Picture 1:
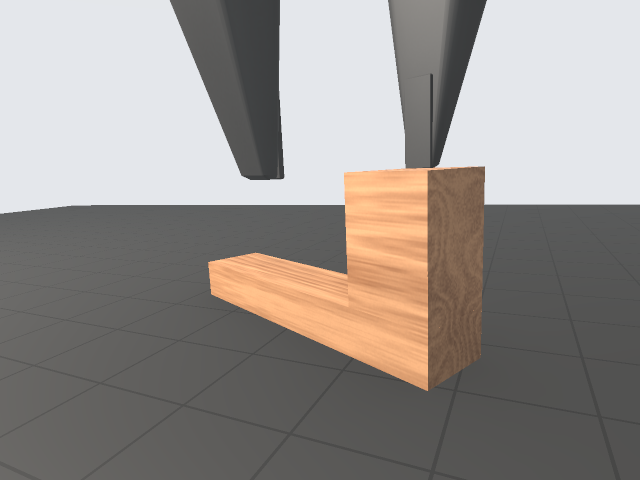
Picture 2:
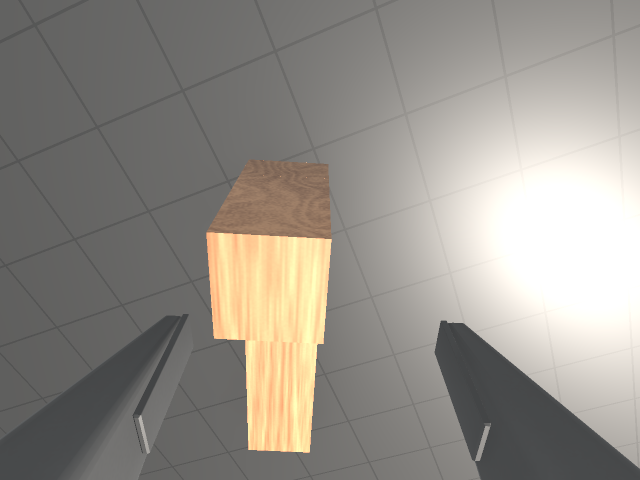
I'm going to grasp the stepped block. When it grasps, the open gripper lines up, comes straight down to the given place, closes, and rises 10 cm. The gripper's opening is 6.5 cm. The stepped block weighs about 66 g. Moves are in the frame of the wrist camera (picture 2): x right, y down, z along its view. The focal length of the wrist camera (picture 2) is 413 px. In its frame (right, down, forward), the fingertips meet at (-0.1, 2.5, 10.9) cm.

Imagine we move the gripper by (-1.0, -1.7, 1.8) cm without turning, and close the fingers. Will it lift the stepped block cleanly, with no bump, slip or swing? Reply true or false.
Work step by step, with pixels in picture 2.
Open fingertips: (178, 261) and (388, 267)
Their height above the table: 3.8 cm
Way in: clear.
The fingers overlap it by 2.4 cm from their tips.
Width at the pads: 2.9 cm
Once gripped, the pads press on it head-on.
Weight: about 66 g
Center of mass: (281, 303), 2.7 cm horizontally from the middle of where it's gripped
The pads can hold that.
Answer: true

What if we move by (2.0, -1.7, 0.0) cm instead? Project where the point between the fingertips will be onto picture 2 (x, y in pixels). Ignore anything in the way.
(389, 270)

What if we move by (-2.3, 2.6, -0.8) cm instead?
(220, 445)

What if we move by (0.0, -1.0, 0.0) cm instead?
(314, 294)

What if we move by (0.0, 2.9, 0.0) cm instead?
(314, 441)

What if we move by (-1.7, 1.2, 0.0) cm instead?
(249, 377)

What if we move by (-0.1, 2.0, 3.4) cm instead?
(313, 369)

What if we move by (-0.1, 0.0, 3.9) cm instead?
(312, 308)

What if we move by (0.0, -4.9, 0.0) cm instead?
(314, 148)
